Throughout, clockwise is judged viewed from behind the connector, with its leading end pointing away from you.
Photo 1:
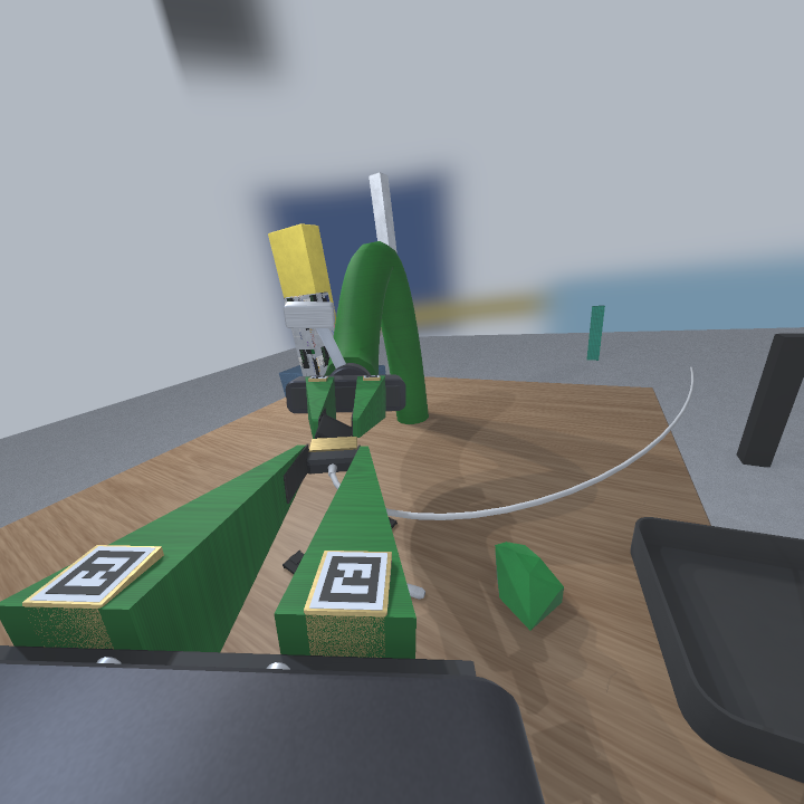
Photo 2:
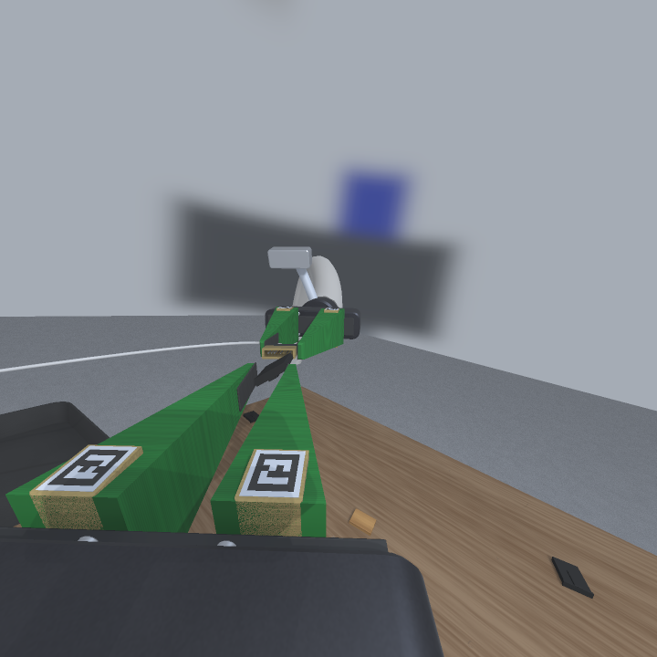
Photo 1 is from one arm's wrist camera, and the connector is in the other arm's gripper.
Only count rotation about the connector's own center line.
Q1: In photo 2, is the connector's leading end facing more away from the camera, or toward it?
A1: away
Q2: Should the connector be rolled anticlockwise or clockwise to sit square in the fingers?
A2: clockwise
